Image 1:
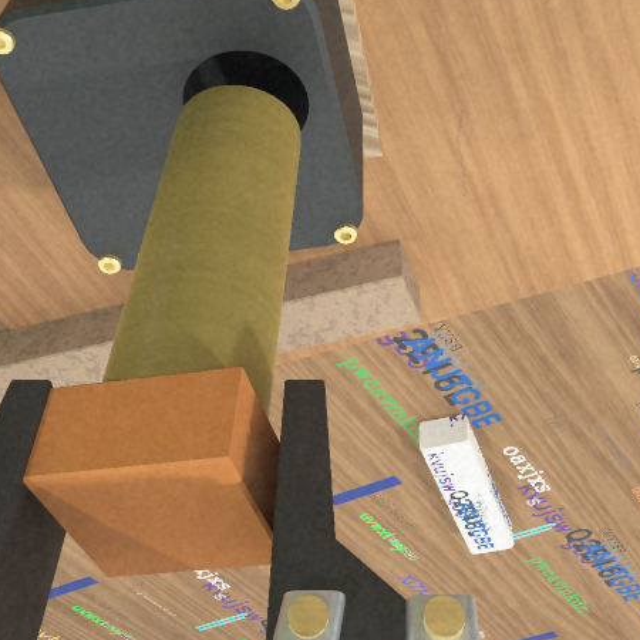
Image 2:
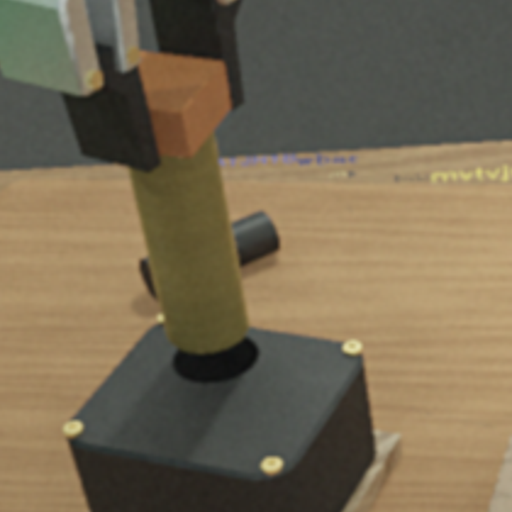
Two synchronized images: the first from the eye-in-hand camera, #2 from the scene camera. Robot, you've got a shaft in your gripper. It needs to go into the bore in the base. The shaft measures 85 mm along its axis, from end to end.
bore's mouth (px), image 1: [246, 104]
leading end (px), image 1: [239, 135]
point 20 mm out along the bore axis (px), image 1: [236, 161]
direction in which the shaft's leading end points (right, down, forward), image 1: [0.03, -0.65, 0.76]
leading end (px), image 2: [207, 327]
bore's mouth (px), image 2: [215, 357]
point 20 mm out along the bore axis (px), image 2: [204, 304]
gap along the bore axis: 12 mm
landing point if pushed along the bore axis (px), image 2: [214, 357]
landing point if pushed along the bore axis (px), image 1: [244, 103]
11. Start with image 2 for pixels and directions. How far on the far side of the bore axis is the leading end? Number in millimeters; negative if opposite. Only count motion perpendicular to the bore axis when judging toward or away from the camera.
0
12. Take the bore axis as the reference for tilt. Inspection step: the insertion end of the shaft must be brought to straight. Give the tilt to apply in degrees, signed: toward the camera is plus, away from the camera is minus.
3°
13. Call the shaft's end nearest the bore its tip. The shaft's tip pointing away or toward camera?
away
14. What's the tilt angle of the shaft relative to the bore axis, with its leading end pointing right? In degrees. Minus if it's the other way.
-1
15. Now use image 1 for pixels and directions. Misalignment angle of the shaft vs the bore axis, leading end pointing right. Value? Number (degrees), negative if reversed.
1
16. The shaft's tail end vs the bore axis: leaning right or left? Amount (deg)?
left, 1 degree
